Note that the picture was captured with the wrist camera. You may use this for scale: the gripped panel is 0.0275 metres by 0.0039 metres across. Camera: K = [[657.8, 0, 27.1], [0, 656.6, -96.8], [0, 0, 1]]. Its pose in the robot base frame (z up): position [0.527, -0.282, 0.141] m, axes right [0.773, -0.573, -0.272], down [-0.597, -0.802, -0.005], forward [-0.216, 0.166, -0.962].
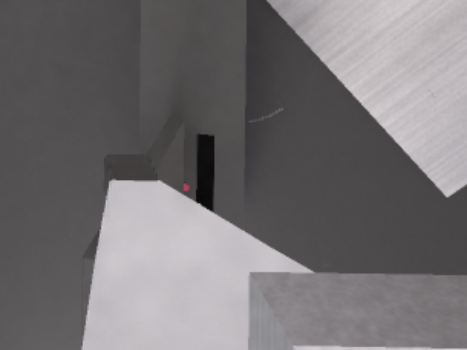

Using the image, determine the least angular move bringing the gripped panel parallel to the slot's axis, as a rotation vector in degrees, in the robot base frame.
[4, 6, 0]
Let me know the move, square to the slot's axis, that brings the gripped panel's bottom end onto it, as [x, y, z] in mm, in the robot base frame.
[3.5, -7.4, 0.0]
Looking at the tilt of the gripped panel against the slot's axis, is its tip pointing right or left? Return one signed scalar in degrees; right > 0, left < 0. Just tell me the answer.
6.9
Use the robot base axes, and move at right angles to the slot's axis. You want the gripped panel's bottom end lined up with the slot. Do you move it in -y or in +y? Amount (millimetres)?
-y, 7.4 mm
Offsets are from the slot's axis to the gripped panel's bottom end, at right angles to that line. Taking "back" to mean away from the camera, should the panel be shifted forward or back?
back
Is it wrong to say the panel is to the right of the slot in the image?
Yes
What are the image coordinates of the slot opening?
(205, 189)
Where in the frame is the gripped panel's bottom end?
(176, 171)
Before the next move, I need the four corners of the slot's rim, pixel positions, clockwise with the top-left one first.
(197, 133), (214, 135), (213, 245), (195, 242)
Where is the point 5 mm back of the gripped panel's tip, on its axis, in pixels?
(172, 179)
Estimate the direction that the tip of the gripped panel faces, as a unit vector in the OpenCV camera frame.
[0.39, 0.00, 0.92]
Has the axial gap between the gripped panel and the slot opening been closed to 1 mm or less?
yes
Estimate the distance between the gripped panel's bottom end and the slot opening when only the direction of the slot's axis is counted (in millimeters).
0.5 mm
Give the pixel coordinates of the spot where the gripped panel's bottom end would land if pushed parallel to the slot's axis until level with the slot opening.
(176, 170)
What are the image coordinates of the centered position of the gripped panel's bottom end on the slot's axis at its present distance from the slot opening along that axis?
(205, 190)
